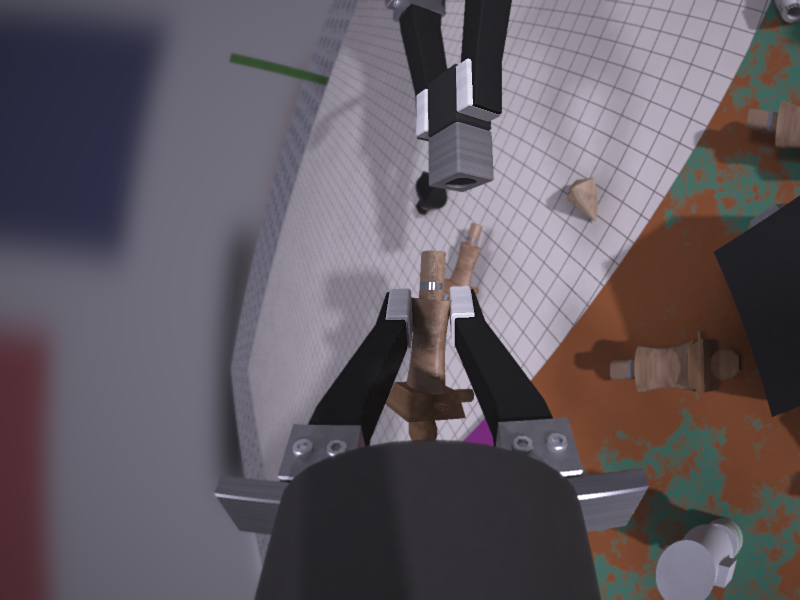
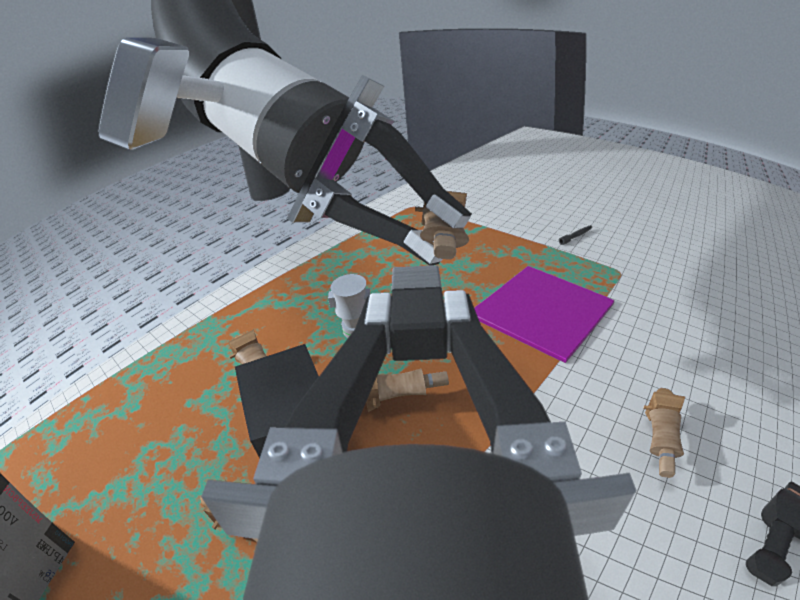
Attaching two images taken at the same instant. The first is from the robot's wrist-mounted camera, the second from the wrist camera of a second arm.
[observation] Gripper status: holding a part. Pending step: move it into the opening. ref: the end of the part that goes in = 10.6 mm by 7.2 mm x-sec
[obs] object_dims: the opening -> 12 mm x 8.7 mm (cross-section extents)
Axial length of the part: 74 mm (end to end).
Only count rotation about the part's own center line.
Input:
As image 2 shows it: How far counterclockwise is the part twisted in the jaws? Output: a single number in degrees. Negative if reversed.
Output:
26

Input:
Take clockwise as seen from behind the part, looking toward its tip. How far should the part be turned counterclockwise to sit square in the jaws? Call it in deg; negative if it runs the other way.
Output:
26

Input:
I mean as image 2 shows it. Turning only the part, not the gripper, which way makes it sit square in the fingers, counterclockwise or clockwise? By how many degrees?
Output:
Clockwise, 26 deg
